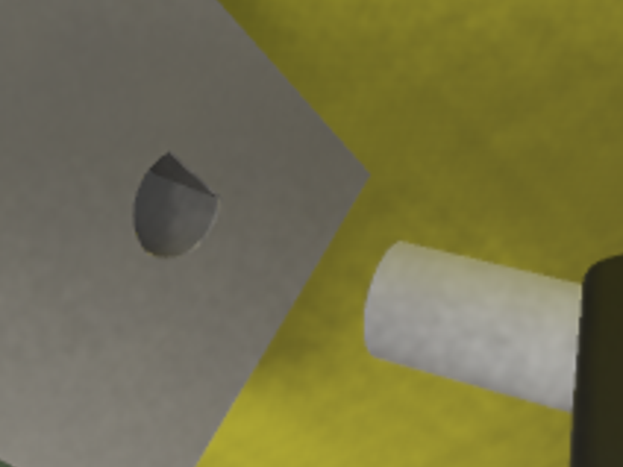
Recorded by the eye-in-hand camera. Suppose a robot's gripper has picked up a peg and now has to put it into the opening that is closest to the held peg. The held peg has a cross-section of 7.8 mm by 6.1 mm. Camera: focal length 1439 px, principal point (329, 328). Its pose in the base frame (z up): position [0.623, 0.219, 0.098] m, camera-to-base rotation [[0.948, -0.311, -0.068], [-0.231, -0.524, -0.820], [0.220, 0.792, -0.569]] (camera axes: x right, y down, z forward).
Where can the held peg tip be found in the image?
(392, 299)
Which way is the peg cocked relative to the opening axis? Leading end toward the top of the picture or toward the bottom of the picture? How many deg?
Down, 6.6 degrees
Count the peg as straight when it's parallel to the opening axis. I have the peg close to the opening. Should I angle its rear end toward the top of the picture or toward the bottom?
Bottom
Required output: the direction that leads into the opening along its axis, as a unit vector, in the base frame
[-0.63, -0.17, -0.76]
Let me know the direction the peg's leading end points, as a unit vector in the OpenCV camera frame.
[-0.87, -0.24, 0.43]
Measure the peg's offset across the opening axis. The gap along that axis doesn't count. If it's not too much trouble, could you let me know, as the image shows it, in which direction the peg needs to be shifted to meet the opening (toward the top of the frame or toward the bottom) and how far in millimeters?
Toward the top of the frame, 1 mm
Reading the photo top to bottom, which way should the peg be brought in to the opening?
Toward the top
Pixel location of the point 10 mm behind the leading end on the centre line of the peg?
(539, 337)
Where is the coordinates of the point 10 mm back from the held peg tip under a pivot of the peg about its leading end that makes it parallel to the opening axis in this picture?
(519, 350)
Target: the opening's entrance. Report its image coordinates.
(178, 204)
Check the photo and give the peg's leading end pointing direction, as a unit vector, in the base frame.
[-0.78, -0.03, -0.63]
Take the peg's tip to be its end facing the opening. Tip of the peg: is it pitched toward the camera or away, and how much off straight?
Toward, 12.2°
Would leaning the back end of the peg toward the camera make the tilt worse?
No
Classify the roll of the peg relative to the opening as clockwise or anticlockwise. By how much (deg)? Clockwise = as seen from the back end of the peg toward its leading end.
Clockwise, 17.9 degrees
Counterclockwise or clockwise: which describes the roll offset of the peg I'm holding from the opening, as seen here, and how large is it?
Clockwise, 17.9°.
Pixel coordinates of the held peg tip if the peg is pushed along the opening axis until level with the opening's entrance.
(174, 212)
